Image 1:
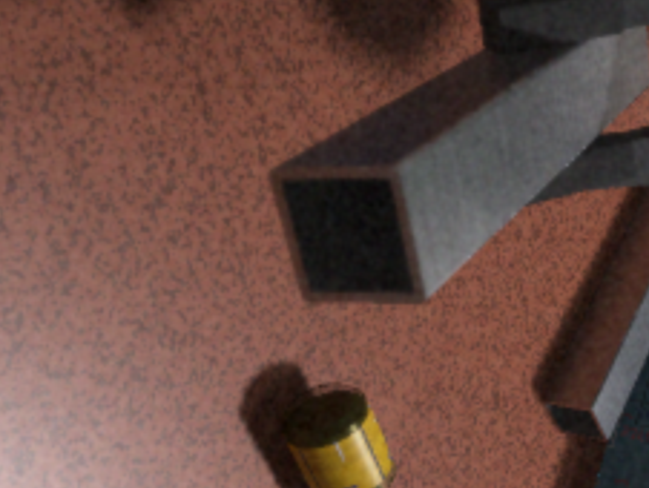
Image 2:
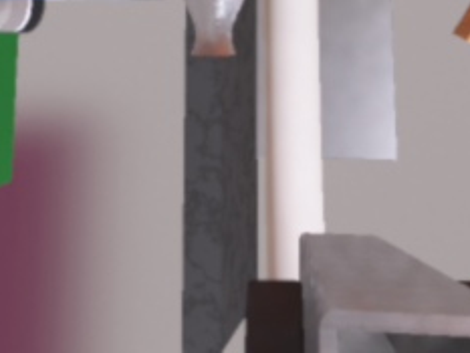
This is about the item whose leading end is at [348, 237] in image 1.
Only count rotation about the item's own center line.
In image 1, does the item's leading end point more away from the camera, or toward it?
Toward
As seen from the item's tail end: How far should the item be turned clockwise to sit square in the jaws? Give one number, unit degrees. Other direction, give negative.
-2
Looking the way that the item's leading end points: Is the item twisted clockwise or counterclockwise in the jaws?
Clockwise
